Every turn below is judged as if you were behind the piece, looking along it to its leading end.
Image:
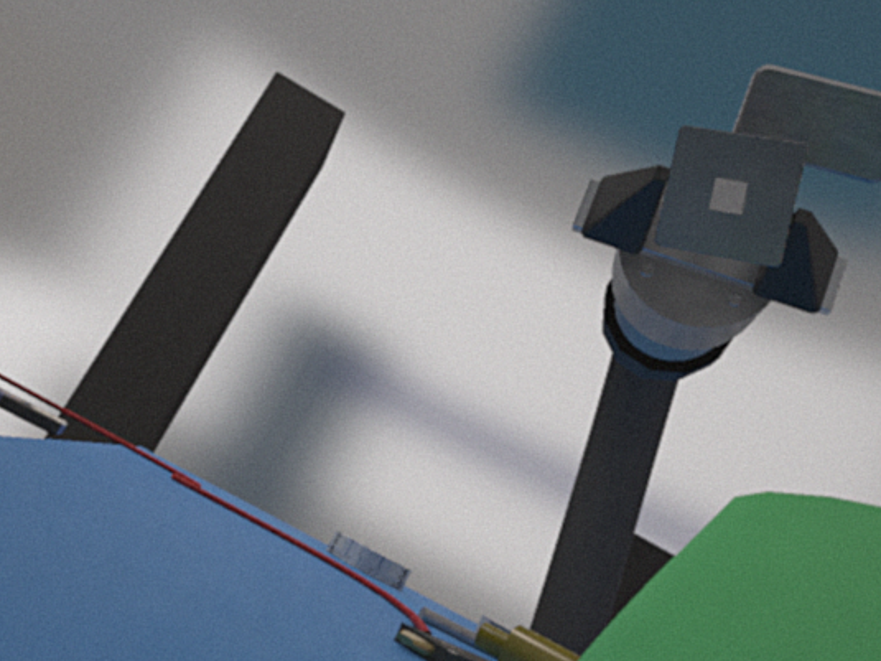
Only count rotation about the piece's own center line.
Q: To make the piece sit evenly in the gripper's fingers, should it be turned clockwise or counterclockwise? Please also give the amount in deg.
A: Counterclockwise, 8°
